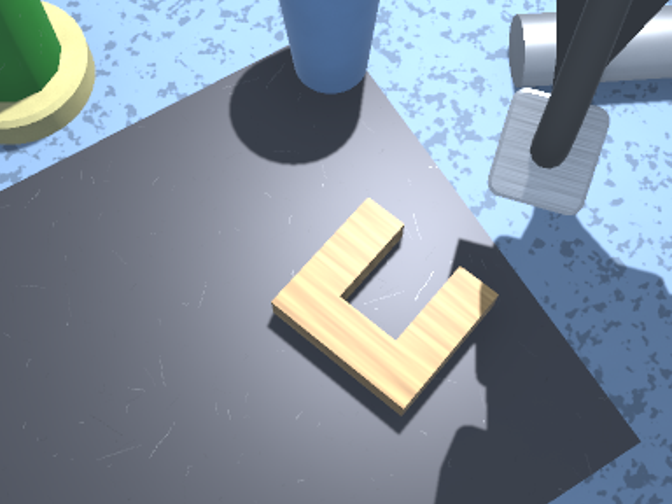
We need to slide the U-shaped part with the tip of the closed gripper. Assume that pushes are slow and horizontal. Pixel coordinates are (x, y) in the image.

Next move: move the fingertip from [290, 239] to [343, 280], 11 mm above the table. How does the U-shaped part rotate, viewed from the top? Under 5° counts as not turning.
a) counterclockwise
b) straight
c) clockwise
b
